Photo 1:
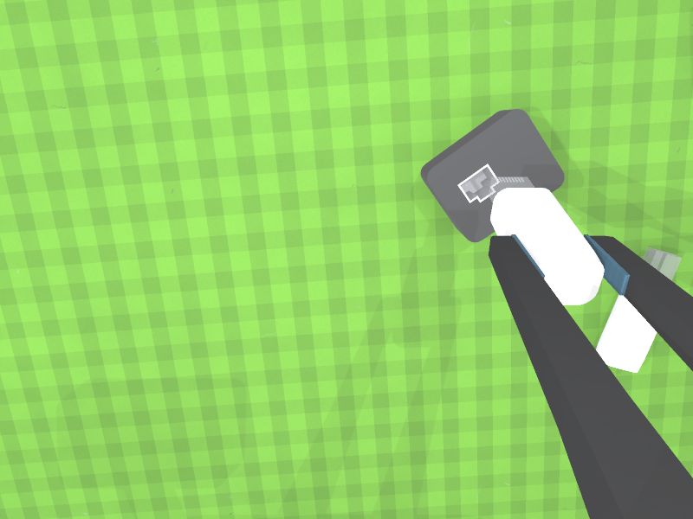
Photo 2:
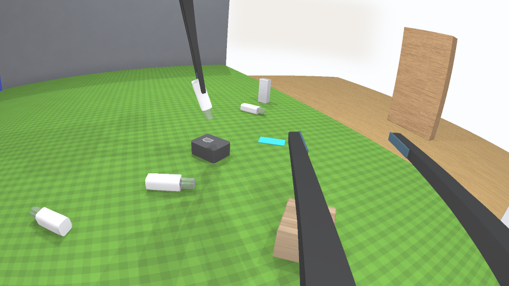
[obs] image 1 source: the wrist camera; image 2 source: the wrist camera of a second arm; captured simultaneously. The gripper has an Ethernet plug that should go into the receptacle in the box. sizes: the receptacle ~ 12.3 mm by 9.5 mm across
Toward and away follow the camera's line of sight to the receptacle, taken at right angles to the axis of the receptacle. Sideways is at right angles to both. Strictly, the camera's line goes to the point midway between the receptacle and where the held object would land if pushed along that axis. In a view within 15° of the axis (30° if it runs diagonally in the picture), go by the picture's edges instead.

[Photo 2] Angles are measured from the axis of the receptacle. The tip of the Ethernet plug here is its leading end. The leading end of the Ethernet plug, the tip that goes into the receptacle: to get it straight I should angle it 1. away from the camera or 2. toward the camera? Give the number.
2
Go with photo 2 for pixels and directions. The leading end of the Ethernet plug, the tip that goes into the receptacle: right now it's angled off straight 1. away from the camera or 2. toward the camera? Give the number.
1
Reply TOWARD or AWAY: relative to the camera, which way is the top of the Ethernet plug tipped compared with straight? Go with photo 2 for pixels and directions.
TOWARD
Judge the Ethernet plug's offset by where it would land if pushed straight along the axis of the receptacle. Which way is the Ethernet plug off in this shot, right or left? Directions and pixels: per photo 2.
It's off to the right.
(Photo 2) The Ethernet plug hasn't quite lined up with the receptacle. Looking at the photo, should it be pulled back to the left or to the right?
It should be pulled back to the left.
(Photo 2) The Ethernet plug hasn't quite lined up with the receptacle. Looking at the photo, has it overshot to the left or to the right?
It has overshot to the right.
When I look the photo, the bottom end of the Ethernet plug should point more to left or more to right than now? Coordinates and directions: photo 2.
left
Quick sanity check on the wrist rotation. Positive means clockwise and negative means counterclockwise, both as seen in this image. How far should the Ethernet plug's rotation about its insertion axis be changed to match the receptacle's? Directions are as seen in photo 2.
-36°
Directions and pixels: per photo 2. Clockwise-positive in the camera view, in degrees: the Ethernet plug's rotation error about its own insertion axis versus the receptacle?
36°
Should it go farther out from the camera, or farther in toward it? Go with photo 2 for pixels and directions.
Farther out from the camera, 0.7 mm.
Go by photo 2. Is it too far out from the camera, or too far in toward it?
Too far in toward the camera, 0.7 mm.
